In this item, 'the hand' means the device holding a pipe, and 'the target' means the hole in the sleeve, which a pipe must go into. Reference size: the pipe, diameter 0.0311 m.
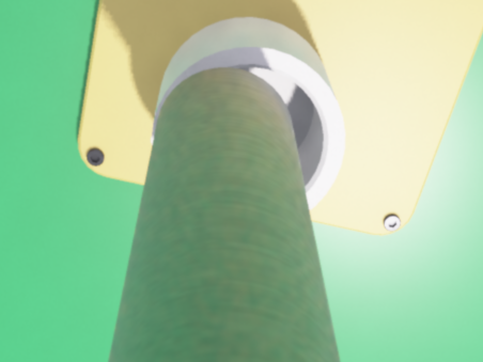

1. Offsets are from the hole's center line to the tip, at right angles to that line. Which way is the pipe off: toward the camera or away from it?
Toward the camera, 4.5 mm.

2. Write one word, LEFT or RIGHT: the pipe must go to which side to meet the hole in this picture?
RIGHT

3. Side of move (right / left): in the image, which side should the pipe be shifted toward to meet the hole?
Right

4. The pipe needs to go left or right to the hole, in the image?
Right
